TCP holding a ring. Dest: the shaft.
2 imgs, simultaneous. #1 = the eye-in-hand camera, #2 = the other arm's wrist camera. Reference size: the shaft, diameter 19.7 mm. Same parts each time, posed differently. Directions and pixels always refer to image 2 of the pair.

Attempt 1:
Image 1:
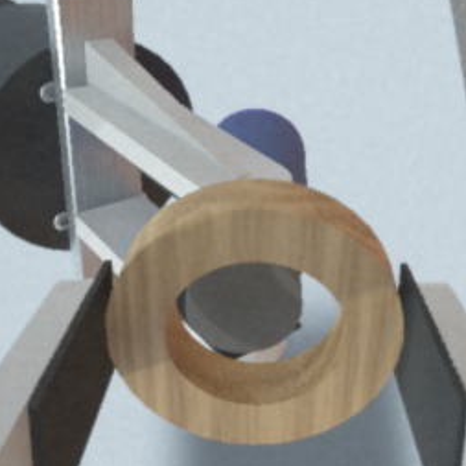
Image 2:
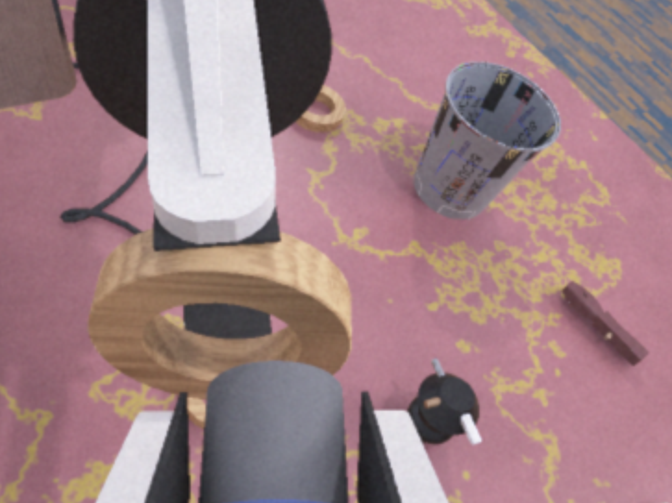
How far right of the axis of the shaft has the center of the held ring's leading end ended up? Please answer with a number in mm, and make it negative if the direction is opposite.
-8
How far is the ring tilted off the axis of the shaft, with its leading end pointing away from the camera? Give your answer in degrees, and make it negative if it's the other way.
1
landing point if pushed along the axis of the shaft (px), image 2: (218, 402)

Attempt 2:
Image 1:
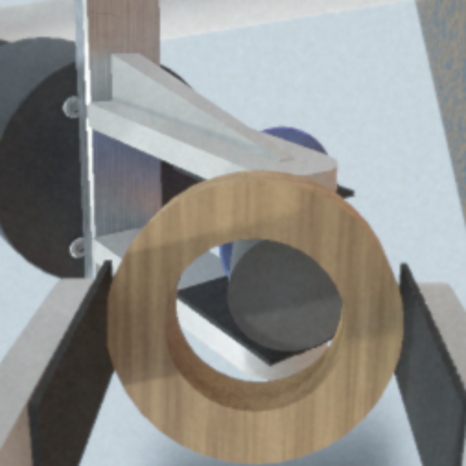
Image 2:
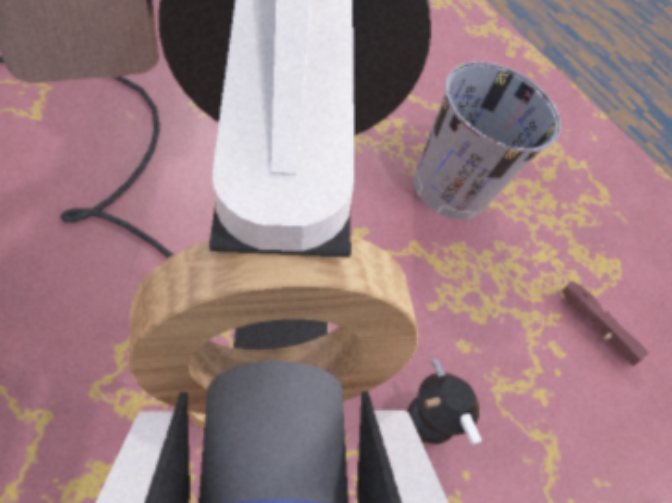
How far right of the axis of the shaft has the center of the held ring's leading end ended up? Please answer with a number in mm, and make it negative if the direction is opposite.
0
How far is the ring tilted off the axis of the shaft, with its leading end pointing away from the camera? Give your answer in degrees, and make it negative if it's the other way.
3
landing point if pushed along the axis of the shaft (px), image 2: (277, 378)

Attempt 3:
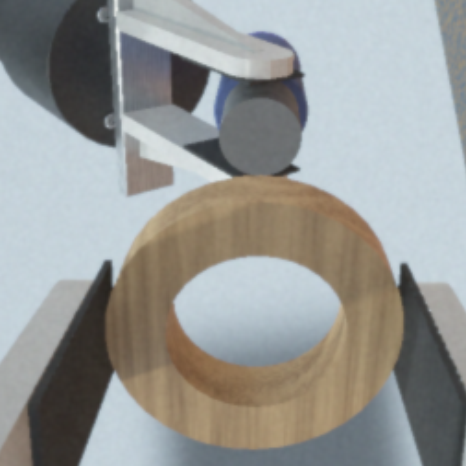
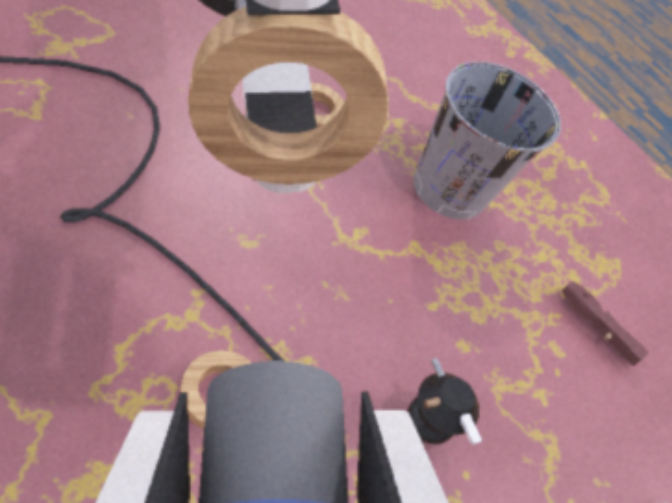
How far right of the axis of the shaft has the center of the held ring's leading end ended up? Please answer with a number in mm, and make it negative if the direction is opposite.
2
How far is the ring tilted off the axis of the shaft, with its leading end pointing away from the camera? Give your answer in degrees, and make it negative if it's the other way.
0
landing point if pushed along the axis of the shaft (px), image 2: (291, 394)

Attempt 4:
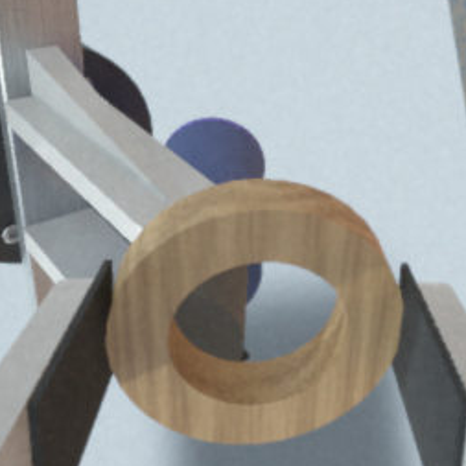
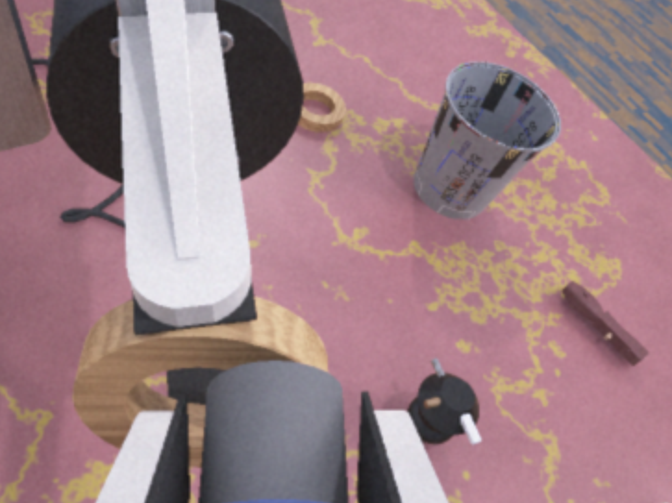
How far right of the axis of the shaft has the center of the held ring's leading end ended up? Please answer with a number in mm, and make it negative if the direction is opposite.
-11
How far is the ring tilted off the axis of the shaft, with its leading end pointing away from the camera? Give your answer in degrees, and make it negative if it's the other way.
-5
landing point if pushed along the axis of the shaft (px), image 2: (202, 427)

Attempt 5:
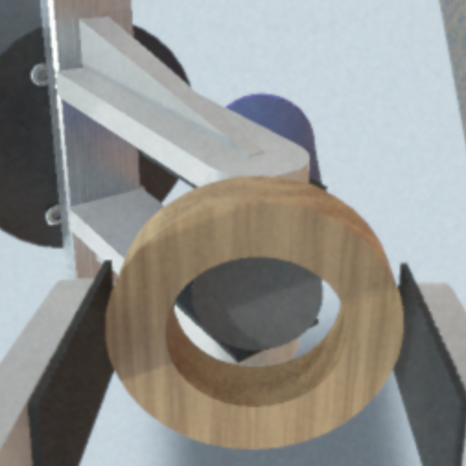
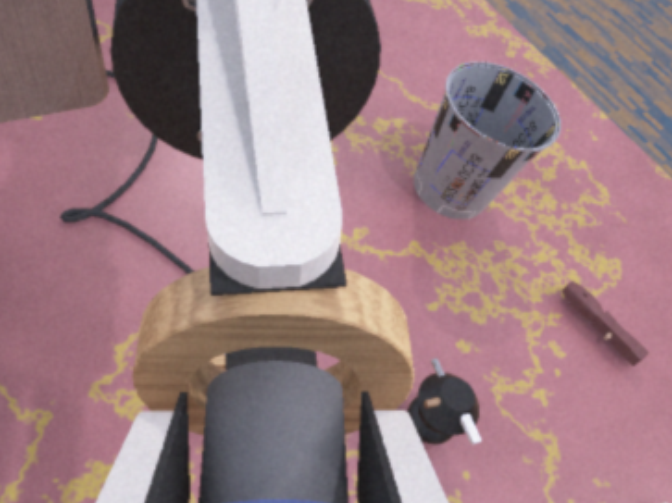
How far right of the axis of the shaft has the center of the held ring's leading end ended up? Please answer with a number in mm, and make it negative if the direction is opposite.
0
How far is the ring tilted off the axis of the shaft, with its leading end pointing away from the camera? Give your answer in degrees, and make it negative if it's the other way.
0
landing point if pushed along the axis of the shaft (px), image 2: (275, 394)

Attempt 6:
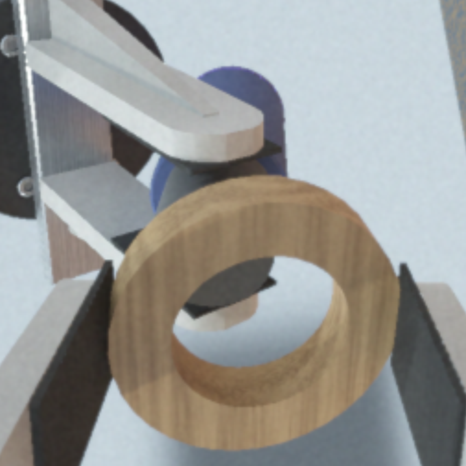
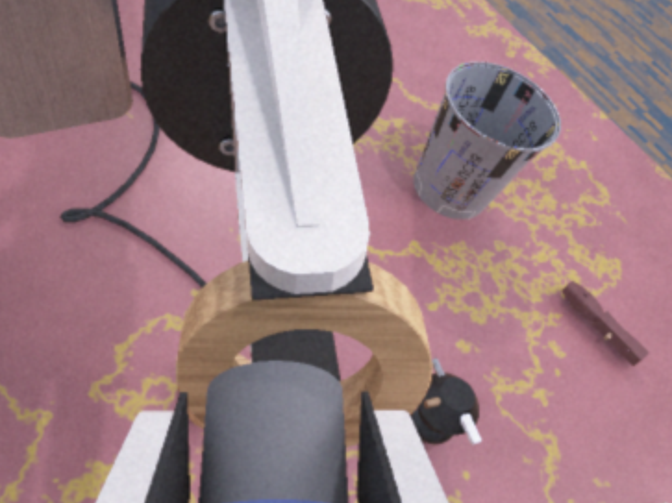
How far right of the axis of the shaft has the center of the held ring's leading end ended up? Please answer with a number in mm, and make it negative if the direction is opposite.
5
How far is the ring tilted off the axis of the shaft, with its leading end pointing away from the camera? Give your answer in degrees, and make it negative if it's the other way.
-11
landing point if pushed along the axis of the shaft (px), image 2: (305, 413)
